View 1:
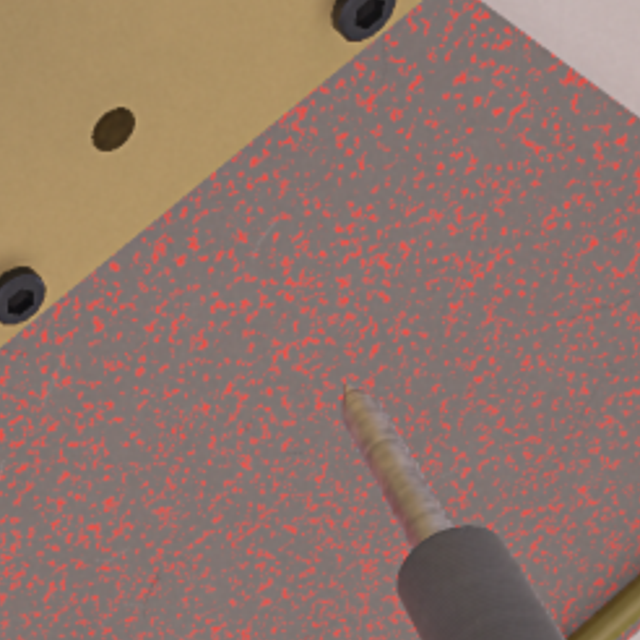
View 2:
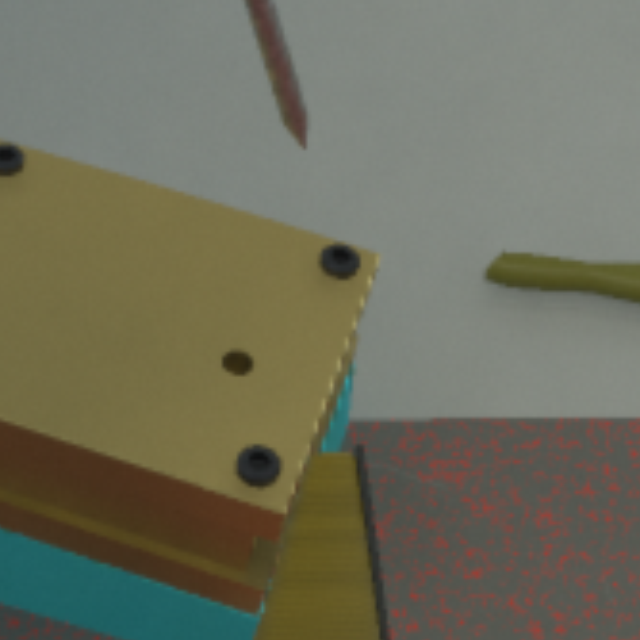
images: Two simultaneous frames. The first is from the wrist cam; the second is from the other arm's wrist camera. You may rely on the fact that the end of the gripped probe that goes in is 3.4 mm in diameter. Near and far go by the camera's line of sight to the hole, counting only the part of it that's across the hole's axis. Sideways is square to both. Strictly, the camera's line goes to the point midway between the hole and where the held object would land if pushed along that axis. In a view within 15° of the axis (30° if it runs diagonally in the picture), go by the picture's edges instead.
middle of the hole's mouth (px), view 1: (113, 129)
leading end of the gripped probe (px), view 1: (346, 386)
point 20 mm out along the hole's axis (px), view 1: (206, 238)
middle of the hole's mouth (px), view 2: (237, 362)
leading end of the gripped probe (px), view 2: (304, 148)
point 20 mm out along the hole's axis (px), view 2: (255, 266)
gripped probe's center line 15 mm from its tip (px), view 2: (276, 57)
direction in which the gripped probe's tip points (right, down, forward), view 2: [0.31, 0.51, 0.80]
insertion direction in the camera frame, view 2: [-0.05, 0.54, 0.84]
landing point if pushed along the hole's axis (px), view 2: (260, 364)
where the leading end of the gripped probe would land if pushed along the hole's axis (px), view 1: (135, 141)

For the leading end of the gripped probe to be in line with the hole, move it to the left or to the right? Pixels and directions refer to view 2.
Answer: left

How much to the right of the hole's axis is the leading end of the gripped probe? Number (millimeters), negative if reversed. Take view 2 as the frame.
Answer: 3.3

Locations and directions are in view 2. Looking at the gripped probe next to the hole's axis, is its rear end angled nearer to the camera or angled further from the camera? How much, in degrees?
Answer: 5 deg nearer

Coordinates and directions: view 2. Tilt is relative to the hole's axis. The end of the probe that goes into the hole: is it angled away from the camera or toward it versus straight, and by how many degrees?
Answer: Away from the camera, 5°

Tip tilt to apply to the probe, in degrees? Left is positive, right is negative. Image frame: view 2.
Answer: +20°

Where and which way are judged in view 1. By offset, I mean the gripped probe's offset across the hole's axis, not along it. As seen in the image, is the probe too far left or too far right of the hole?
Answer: Too far right
